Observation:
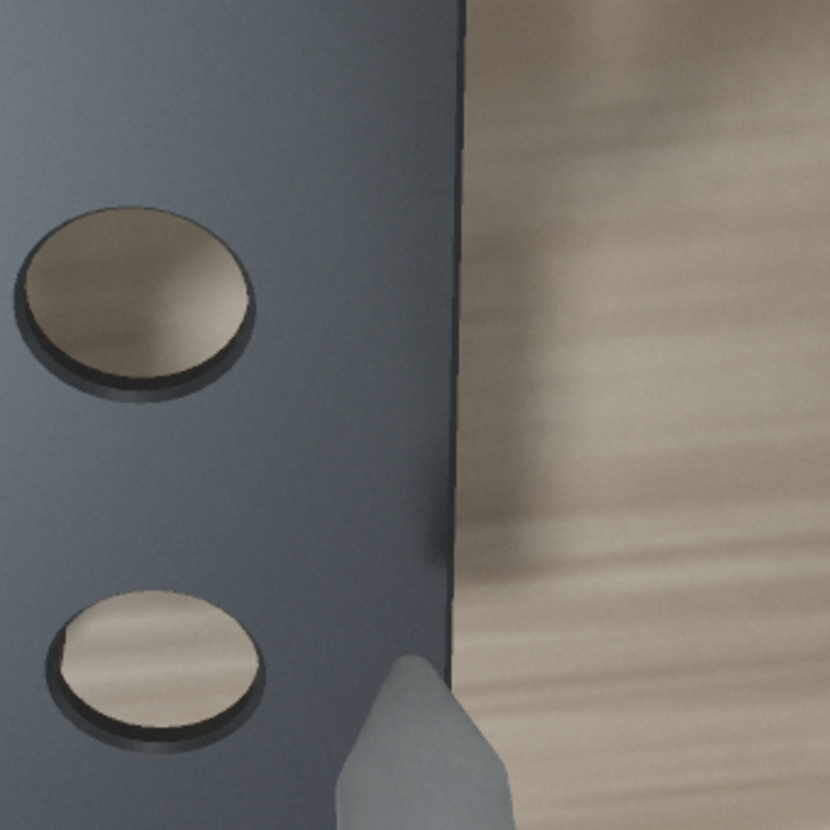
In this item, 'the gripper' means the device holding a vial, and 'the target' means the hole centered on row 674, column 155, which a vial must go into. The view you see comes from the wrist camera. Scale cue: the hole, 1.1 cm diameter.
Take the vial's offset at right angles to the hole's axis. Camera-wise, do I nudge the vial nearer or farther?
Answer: farther
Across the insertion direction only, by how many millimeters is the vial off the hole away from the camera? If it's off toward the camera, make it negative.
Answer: -6 mm
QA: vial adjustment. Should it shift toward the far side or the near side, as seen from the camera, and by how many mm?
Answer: Far side, 6 mm
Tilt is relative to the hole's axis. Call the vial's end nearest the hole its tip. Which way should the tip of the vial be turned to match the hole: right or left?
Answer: Right
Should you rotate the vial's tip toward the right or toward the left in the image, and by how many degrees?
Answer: Toward the right, 3°
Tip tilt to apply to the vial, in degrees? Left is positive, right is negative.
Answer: -3°
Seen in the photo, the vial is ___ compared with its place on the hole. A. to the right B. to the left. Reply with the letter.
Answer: A
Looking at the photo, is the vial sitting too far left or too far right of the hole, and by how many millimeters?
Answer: Too far right, 13 mm
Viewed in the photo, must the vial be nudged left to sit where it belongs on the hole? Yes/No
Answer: Yes
